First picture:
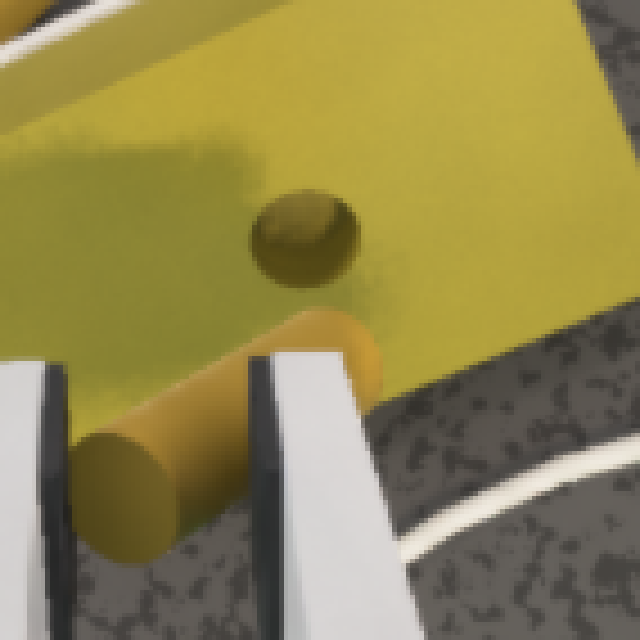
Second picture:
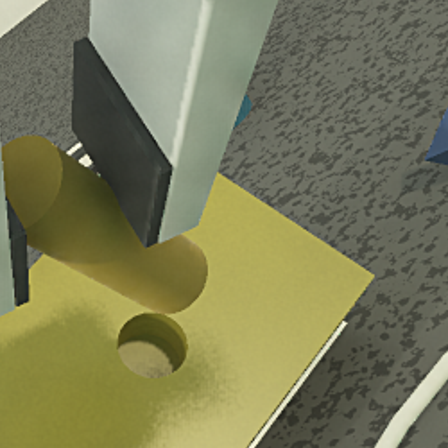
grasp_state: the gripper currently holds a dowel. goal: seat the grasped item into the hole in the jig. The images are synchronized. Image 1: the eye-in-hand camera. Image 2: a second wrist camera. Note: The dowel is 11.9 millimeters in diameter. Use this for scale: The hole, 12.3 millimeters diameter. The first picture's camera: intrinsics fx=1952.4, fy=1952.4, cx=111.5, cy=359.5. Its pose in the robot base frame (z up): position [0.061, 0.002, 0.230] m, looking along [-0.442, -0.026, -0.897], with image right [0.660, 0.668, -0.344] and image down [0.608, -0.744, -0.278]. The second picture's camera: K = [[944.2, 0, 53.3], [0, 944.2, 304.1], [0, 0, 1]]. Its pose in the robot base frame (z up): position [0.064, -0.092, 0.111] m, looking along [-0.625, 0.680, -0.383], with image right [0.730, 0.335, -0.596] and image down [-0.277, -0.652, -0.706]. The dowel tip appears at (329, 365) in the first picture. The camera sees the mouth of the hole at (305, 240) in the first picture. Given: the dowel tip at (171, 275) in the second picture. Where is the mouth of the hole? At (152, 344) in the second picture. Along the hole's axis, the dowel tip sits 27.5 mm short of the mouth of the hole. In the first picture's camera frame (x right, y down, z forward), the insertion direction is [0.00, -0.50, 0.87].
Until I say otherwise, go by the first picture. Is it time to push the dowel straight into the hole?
No. Swing the dowel's back end 30° right and 17° away from the camera, pivoting on its tip. Then push it straight in.
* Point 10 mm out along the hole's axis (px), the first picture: (313, 282)
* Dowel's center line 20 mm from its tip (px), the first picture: (228, 429)
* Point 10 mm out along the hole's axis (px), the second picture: (158, 322)
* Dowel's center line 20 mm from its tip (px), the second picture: (101, 233)
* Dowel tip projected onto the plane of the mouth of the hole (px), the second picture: (153, 345)
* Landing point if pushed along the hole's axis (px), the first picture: (306, 241)
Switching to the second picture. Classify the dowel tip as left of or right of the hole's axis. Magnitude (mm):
0.1 mm right
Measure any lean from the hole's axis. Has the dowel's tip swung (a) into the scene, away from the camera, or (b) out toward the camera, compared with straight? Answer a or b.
a
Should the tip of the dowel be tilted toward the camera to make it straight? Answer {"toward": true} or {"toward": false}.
{"toward": true}
